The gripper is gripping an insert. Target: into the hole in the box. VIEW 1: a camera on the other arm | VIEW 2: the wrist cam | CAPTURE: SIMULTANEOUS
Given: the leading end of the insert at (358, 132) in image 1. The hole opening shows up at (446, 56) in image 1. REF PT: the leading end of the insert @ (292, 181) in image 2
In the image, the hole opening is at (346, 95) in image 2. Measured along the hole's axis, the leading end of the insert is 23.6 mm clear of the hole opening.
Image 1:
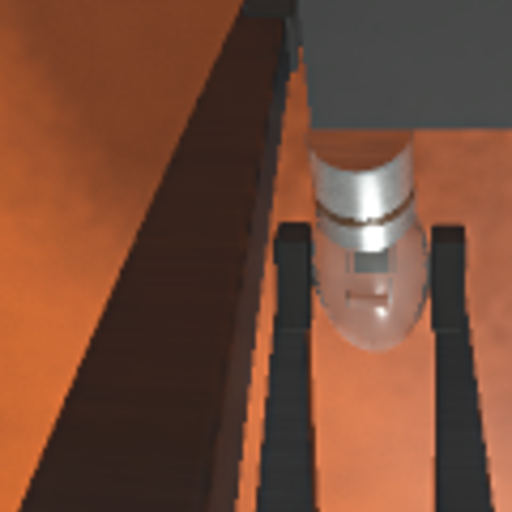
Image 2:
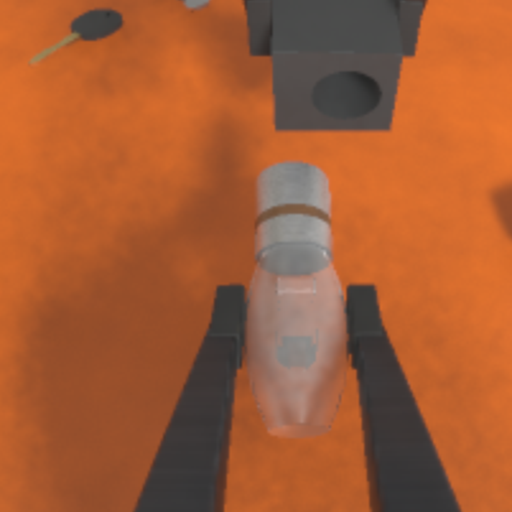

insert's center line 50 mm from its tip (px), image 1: (374, 293)
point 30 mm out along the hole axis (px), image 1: (444, 187)
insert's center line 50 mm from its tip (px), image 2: (297, 372)
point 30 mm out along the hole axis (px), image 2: (352, 185)
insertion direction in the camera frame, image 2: [-0.01, -0.91, 0.42]
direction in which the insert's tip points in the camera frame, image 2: [-0.03, -0.93, 0.37]
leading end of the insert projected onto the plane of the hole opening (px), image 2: (291, 113)
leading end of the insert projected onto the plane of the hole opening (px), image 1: (352, 26)
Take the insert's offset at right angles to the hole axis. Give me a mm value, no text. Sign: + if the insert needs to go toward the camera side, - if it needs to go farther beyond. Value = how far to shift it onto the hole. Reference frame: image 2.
6.1
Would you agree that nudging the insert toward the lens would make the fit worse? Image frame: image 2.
No
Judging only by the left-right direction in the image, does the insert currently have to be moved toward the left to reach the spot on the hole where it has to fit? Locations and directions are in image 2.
No
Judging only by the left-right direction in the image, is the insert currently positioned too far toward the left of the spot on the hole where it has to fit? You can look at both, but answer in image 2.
Yes
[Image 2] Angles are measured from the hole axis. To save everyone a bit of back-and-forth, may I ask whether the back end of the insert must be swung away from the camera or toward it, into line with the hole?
Toward
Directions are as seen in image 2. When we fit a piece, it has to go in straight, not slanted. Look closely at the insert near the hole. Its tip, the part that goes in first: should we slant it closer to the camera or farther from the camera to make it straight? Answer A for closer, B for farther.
B
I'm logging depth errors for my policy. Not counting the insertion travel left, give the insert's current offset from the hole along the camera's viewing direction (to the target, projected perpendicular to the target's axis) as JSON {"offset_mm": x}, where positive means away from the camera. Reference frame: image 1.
{"offset_mm": 7.3}
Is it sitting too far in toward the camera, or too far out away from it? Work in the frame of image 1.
Too far out away from it
